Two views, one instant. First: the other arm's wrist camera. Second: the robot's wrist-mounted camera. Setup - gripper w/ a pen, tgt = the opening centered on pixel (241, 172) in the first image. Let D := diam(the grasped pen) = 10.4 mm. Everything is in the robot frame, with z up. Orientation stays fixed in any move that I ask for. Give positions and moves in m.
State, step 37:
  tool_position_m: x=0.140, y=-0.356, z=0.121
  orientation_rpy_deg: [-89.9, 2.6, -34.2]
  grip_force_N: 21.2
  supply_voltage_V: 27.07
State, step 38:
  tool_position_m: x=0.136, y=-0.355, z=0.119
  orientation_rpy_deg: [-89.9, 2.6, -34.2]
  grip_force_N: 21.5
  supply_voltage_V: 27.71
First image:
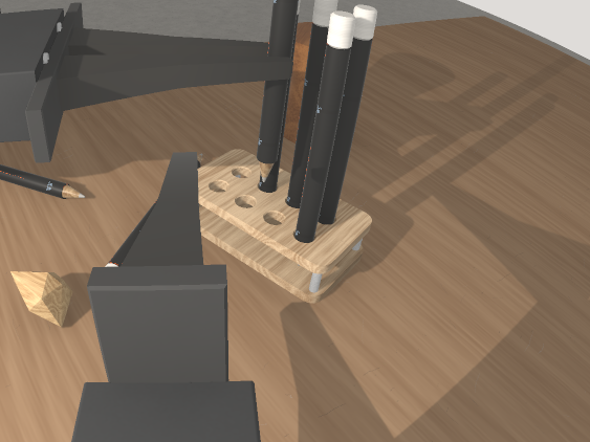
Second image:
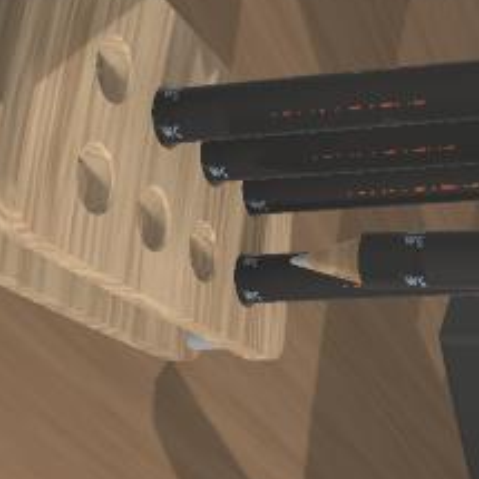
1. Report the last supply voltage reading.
27.71 V
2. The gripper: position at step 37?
x=0.140, y=-0.356, z=0.121
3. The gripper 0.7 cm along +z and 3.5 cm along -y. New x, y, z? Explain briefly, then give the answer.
Now at x=0.136, y=-0.355, z=0.119
Move by x=0.000, y=-0.035, z=0.007
x: 0.136 + 0.000 = 0.136
y: -0.355 - 0.035 = -0.390
z: 0.119 + 0.007 = 0.126
So: x=0.136, y=-0.390, z=0.126
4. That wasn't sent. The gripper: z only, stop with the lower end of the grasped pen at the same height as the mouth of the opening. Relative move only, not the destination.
x=0.000, y=0.000, z=-0.023
